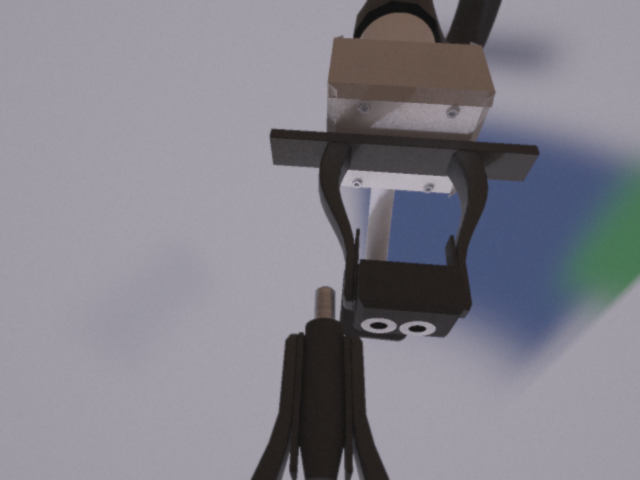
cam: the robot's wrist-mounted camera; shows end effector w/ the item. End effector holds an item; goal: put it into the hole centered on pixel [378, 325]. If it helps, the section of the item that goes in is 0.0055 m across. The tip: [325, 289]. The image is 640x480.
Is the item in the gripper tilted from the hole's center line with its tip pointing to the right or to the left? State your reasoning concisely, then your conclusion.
Tip at [325, 289]
30 mm back along its center line: [322, 406]
If it were straight, that would be at [313, 409]
The difference has a component of 9.3 px to the right
At about 4.57 px/mm, that's 9.3 / 4.57 = 2.0 mm
Its tail end leans asin(2.0 / 30) = 4° that way, so its tip points to the left
Answer: left
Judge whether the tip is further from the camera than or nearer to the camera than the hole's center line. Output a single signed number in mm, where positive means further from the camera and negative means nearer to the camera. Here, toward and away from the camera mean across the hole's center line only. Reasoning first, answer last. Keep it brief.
Tip at [325, 289], hole at [378, 325]
Gap along the axis ≈ 2.6 mm
Pushed straight in, it lands at [326, 281]
Its miss has a component of 40.9 px nearer to the camera
Scale that way ≈ 1.53 px/mm
Offset = 40.9 / 1.53 = 26.7 mm
Answer: -26.7
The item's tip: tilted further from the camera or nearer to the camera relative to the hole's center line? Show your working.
Tip at [325, 289]
30 mm back along its center line: [322, 406]
If it were straight, that would be at [313, 409]
The difference has a component of 2.8 px nearer to the camera
At about 1.13 px/mm, that's 2.8 / 1.13 = 2.5 mm
Its tail end leans asin(2.5 / 30) = 5° that way, so its tip points further from the camera
Answer: further
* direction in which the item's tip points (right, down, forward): [0.01, -0.75, 0.66]
